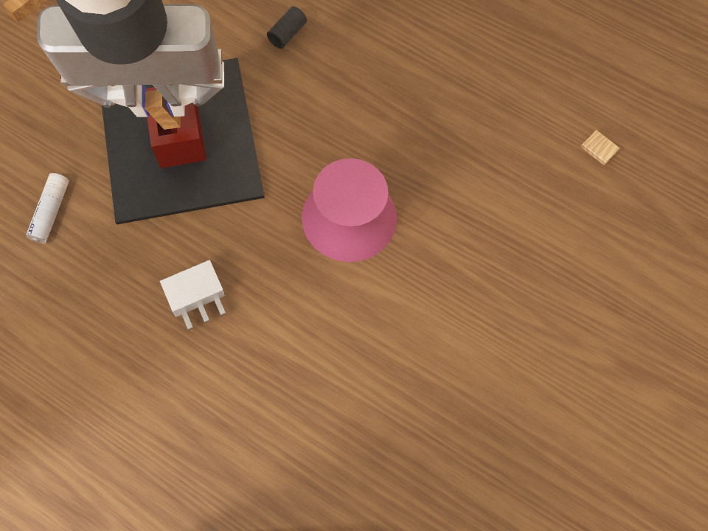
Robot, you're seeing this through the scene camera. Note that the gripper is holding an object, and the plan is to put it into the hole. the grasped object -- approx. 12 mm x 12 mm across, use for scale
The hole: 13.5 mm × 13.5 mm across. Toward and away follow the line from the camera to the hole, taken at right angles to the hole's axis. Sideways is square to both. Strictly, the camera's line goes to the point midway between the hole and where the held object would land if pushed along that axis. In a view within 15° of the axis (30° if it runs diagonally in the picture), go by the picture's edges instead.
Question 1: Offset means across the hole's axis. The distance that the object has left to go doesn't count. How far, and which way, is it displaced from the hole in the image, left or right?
5.1 mm right

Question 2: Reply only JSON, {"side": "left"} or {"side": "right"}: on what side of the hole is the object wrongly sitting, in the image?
{"side": "right"}

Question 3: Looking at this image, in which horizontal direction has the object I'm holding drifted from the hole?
To the right.

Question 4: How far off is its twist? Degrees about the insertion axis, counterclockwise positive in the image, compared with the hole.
-9

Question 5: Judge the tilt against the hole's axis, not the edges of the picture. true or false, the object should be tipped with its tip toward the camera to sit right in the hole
true

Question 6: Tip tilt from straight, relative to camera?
3° away from the camera.

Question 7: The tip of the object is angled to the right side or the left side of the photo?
It is angled to the right side.

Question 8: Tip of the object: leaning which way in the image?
Right

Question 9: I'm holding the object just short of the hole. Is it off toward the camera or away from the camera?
It's off toward the camera.

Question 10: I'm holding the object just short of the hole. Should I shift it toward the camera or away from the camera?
I should shift it away from the camera.

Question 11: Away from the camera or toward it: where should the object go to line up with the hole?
Away from it
